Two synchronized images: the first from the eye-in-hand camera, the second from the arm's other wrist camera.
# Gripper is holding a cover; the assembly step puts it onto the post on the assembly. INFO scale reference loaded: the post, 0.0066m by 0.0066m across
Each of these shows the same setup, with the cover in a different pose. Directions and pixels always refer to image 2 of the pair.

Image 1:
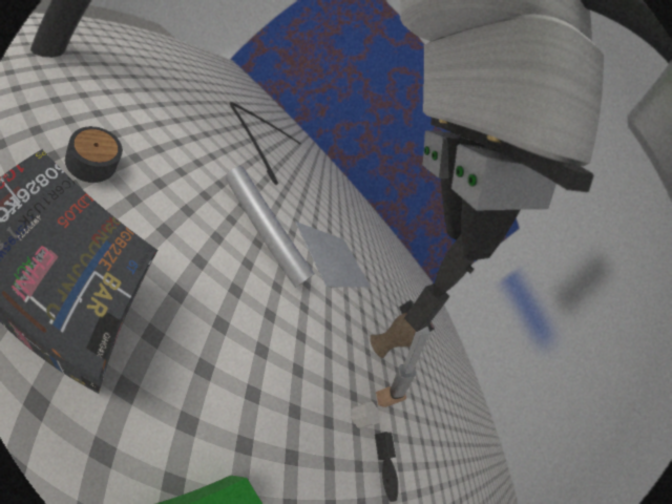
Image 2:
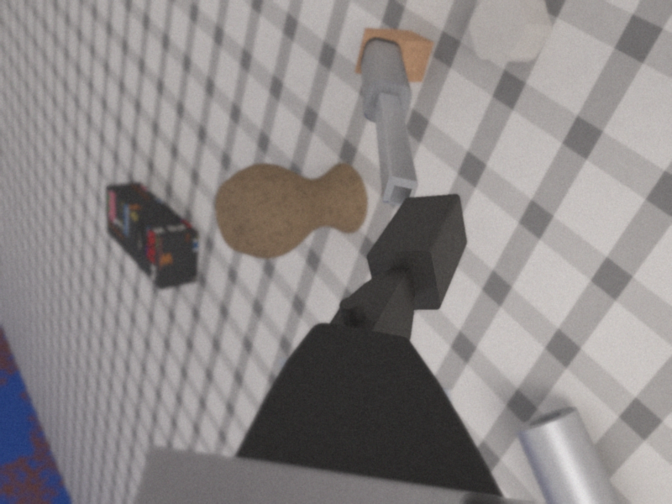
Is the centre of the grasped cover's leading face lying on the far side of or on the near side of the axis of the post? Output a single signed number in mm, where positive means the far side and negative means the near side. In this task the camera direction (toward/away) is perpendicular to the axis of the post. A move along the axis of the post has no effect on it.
3.2
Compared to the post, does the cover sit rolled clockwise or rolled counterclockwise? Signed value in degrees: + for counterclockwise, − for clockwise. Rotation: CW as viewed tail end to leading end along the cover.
27
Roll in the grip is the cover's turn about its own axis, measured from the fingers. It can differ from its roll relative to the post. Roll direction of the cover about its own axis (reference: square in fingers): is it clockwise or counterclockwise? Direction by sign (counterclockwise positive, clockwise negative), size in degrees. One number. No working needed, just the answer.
27
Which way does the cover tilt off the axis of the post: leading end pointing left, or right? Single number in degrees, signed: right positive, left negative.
19
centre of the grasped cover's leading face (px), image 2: (436, 221)

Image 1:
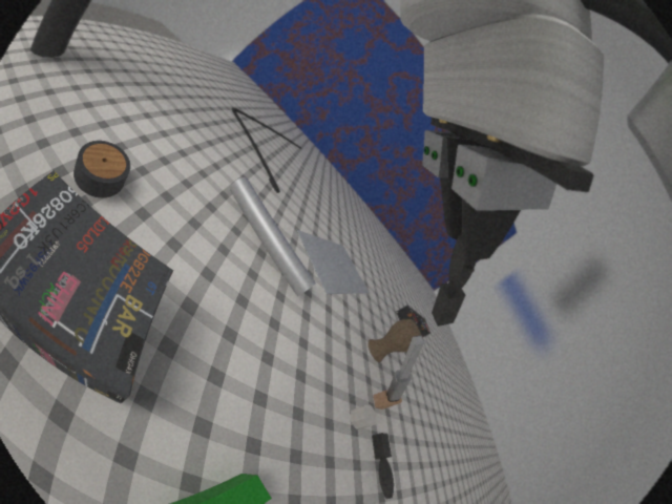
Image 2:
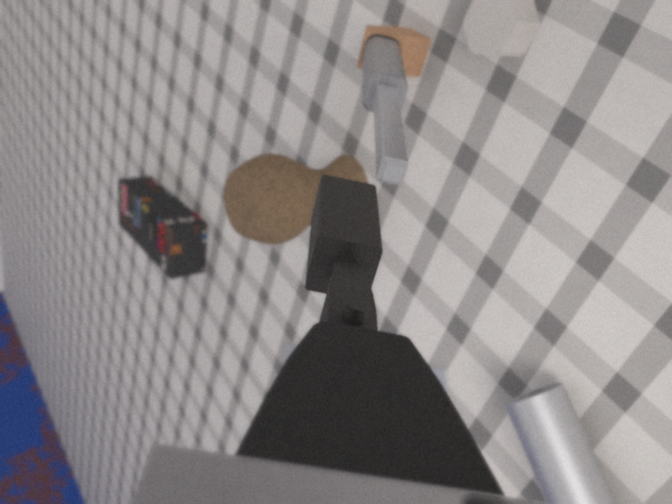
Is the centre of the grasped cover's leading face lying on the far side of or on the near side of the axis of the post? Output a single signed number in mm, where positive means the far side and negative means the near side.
-2.7
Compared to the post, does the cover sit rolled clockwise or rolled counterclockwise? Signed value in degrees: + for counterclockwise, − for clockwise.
0
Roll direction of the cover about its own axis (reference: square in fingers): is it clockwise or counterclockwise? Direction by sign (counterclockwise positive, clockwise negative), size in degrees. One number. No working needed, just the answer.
0
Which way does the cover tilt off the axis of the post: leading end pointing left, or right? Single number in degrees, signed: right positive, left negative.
-1
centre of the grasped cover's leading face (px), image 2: (343, 203)

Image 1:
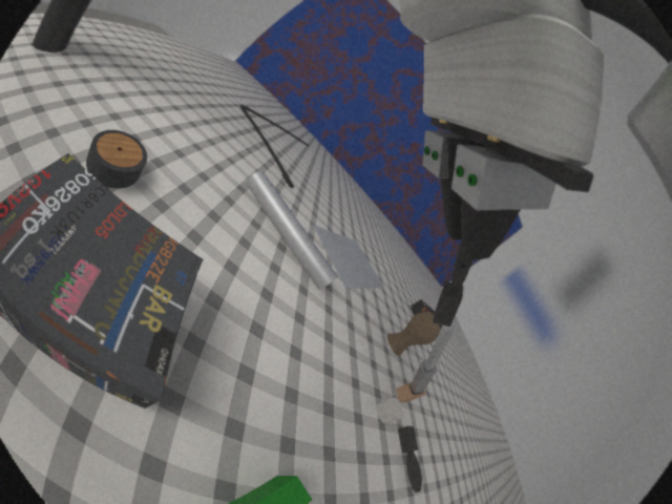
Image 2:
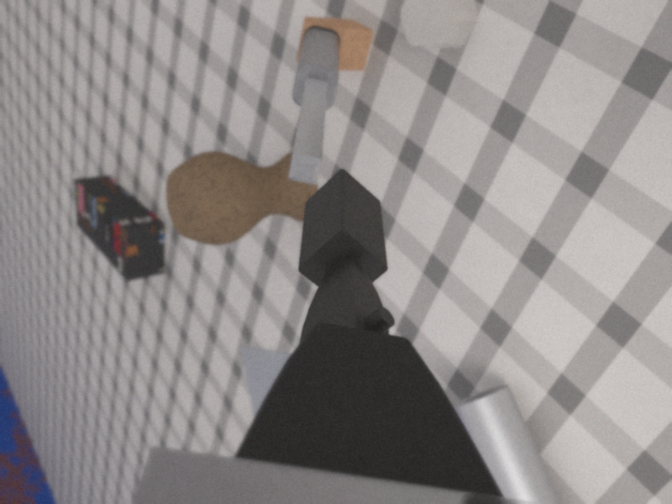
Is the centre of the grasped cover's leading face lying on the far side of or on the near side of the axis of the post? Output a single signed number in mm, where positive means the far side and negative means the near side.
0.8
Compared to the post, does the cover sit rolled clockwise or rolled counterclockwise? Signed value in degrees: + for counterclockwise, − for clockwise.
-31
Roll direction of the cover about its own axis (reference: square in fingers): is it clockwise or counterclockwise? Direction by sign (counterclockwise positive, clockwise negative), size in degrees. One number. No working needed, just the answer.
-31
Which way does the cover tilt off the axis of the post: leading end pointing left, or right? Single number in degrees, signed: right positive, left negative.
0
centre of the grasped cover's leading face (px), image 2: (342, 202)

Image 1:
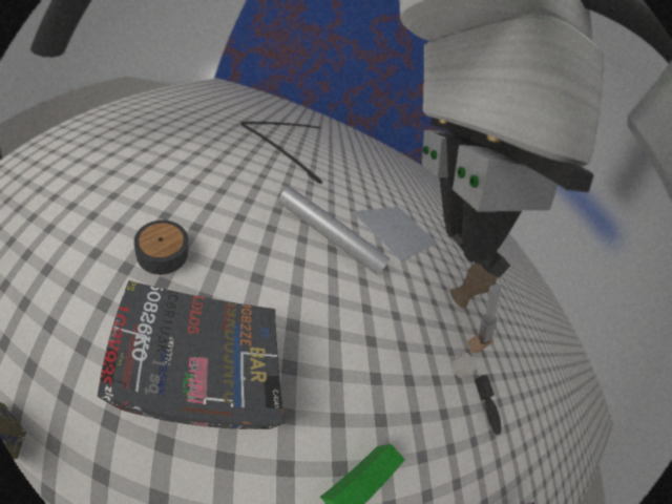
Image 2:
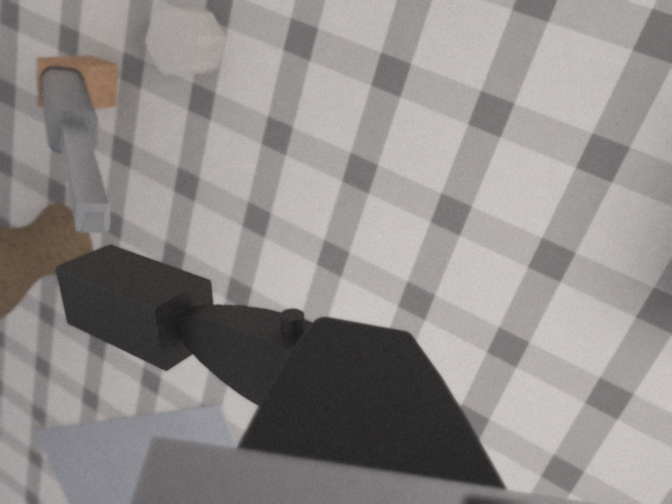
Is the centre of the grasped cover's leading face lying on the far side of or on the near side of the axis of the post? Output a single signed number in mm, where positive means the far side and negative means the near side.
1.4
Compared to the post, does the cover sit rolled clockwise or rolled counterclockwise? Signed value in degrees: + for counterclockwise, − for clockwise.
9
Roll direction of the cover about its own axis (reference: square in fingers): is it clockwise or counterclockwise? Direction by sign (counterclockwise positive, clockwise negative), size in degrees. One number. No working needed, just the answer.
1
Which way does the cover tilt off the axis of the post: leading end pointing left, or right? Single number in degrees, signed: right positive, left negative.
-32
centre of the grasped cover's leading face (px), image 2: (89, 283)
